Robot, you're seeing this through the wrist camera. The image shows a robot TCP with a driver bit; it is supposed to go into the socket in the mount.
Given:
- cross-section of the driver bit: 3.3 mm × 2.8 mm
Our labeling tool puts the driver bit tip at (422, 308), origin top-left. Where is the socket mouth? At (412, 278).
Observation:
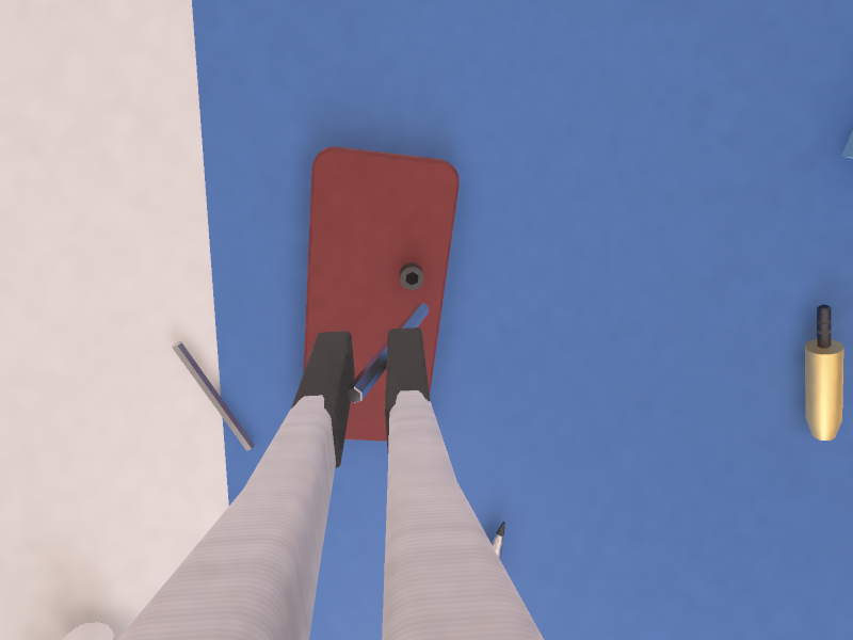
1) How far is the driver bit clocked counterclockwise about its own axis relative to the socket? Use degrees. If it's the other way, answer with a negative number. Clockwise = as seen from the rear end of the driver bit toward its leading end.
3

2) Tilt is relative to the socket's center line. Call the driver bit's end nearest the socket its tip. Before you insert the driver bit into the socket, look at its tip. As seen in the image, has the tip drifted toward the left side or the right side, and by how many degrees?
The right side, 22 degrees

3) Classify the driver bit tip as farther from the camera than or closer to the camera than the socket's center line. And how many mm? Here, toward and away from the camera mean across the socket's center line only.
1.7 mm farther

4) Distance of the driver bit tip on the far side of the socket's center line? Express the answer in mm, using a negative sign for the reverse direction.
1.7

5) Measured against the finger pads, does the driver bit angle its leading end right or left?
Right
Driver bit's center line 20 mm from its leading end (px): (392, 346)
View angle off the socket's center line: 18°
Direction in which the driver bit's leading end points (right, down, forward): [0.29, -0.39, 0.87]
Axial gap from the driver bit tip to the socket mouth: 18.3 mm
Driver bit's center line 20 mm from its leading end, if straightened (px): (432, 344)
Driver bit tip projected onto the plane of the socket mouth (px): (416, 283)
